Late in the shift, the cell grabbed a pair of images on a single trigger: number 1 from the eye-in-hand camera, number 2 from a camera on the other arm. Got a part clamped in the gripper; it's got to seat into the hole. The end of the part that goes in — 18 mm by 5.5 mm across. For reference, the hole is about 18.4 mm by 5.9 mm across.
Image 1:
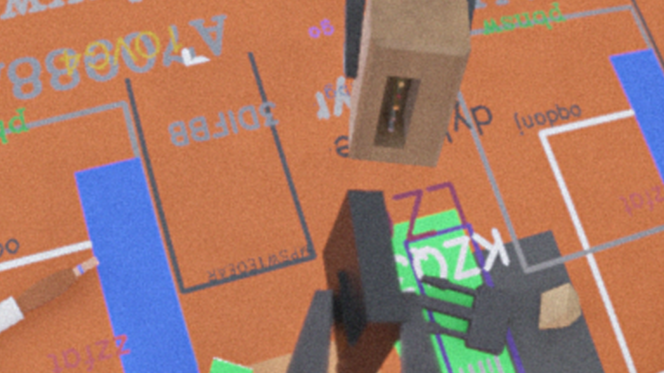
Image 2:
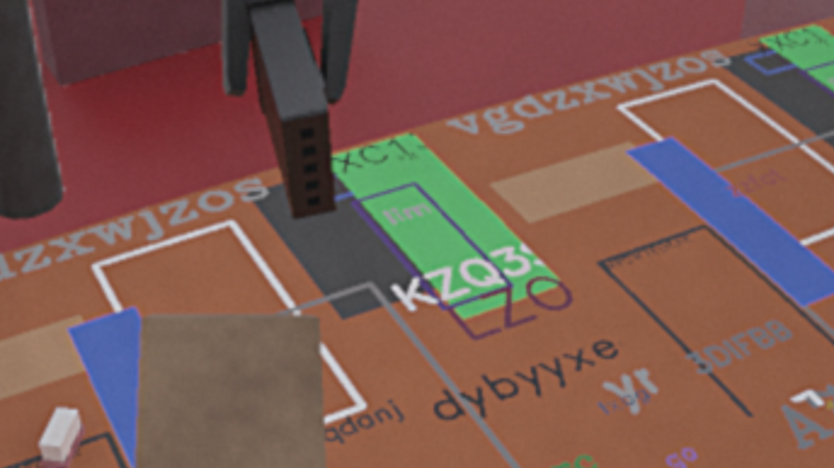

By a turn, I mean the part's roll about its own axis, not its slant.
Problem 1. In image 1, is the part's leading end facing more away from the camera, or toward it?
Away

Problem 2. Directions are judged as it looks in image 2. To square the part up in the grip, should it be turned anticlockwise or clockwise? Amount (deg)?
Clockwise, 13.7°

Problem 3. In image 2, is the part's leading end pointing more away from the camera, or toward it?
Toward
